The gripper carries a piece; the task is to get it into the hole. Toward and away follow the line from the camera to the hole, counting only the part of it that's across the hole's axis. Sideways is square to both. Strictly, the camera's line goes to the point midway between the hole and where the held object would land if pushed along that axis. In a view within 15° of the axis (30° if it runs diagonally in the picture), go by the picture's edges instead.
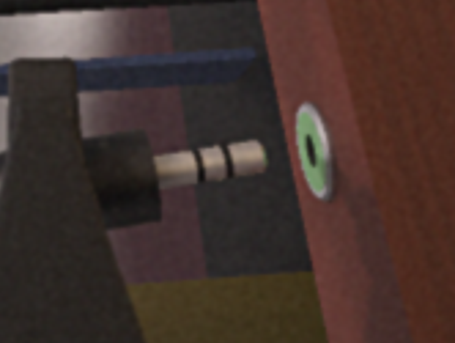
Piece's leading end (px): [263, 155]
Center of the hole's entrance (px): [311, 150]
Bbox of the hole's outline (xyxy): [305, 134, 316, 168]
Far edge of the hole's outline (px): [306, 151]
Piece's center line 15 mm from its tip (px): [142, 175]
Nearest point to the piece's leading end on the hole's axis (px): [261, 154]
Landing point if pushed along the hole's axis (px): [312, 152]
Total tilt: 5°
